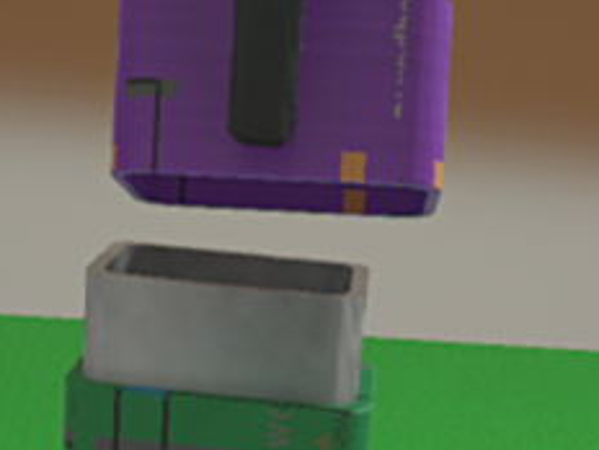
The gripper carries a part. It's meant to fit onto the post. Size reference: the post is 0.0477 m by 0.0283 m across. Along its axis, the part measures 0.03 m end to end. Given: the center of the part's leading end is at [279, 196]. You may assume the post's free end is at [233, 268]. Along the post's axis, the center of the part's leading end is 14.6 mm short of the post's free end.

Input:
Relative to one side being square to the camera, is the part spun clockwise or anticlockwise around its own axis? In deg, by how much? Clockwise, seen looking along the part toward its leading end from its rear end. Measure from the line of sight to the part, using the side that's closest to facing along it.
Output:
4 degrees clockwise
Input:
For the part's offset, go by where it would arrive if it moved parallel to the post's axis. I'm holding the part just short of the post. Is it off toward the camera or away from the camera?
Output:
It's off toward the camera.
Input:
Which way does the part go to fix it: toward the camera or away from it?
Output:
Away from the camera, 8 mm.
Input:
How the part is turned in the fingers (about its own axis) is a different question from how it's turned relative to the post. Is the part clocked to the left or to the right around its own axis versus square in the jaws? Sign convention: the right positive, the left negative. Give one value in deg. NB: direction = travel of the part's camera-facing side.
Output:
1
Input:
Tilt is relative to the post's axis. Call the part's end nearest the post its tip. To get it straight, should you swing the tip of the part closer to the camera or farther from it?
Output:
farther
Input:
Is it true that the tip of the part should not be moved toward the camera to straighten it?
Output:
Yes
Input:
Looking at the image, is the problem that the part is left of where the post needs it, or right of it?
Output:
It's right of it.
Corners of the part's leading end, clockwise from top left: [102, 168], [444, 185], [432, 220], [138, 205]
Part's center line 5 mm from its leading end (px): [280, 166]
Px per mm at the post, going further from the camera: 1.3
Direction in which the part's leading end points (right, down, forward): [-0.06, 1.00, 0.01]
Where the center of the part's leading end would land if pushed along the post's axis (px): [272, 282]
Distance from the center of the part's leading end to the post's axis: 0.011 m
